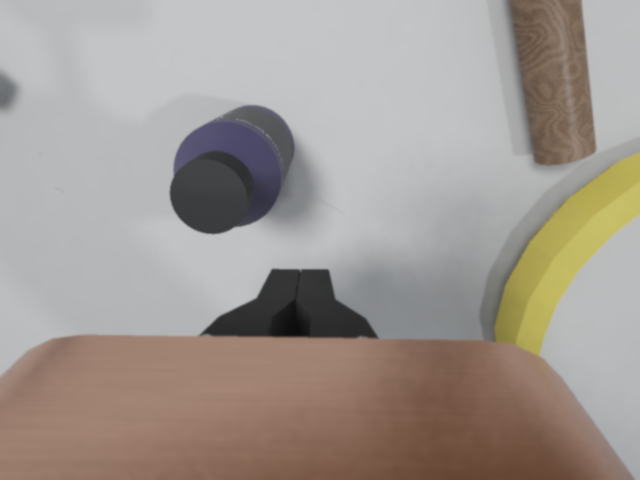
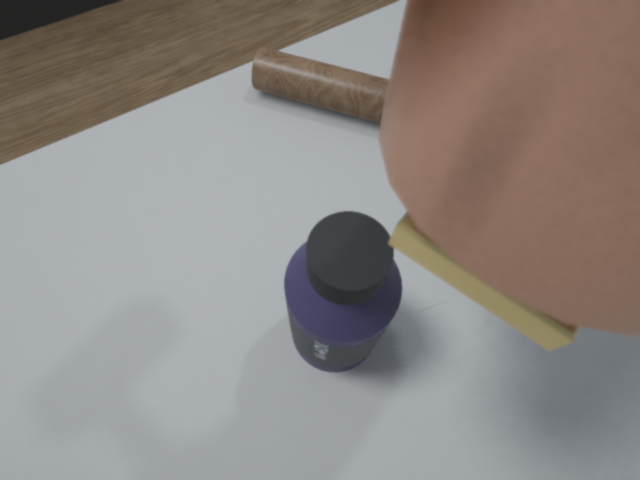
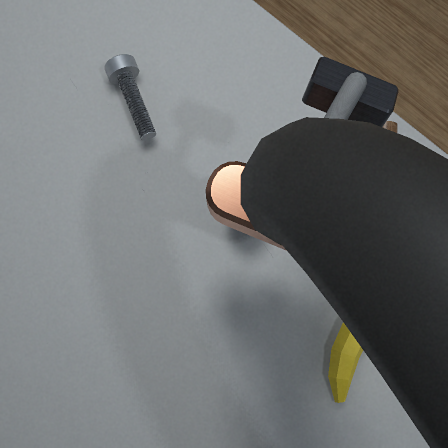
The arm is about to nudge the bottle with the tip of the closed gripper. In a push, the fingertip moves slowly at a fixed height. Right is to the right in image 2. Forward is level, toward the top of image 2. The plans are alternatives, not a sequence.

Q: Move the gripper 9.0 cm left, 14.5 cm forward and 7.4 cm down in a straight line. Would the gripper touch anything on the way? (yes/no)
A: no

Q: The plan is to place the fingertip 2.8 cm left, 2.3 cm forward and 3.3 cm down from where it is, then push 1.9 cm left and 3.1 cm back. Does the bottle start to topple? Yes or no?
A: Yes

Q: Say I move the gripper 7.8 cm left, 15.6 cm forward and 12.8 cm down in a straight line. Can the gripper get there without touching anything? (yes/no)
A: no

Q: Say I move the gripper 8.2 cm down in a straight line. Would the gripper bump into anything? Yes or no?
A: Yes
